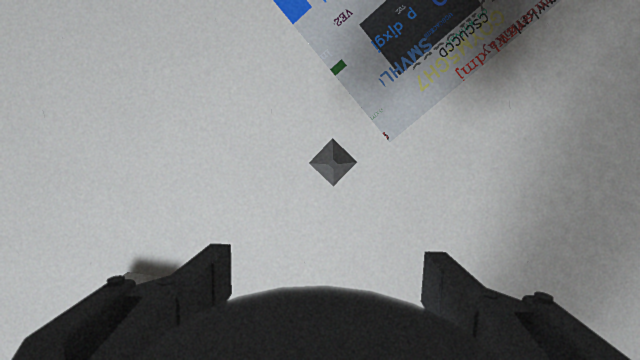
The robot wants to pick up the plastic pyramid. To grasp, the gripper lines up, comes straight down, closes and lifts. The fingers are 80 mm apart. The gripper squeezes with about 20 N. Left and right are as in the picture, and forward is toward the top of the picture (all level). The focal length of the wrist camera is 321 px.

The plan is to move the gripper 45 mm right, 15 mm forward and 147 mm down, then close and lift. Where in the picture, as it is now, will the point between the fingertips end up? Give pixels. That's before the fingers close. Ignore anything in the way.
[380, 183]

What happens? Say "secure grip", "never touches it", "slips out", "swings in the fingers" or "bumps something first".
bumps something first
